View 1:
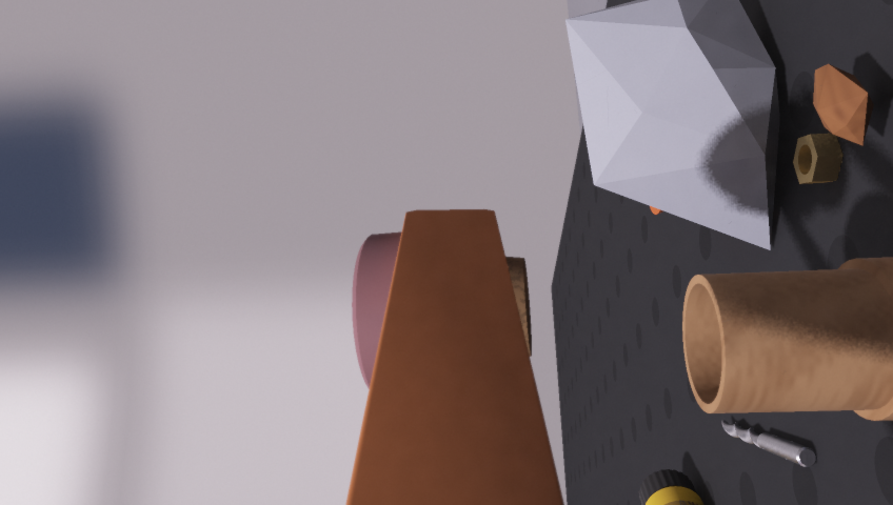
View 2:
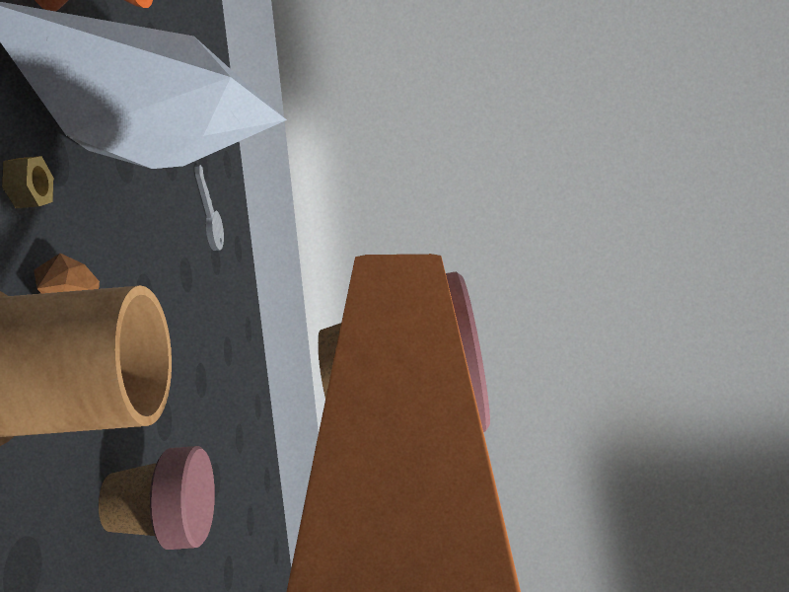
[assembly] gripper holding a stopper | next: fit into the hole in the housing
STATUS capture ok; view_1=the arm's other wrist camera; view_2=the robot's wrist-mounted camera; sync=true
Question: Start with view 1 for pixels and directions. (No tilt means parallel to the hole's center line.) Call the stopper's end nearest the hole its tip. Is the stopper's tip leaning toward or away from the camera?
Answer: It's leaning toward the camera.
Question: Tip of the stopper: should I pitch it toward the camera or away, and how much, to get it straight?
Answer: Away, 5°
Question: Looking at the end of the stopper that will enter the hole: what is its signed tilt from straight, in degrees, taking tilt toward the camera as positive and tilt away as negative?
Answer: 5°
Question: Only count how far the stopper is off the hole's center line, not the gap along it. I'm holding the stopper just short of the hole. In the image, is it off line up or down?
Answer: up
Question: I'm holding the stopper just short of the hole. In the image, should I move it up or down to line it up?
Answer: down
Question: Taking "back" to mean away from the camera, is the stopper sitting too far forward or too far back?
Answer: too far forward
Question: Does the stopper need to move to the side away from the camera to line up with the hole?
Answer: Yes
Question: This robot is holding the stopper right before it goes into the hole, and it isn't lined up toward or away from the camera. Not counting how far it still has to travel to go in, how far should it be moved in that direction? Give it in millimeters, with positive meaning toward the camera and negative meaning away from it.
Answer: -6.8 mm
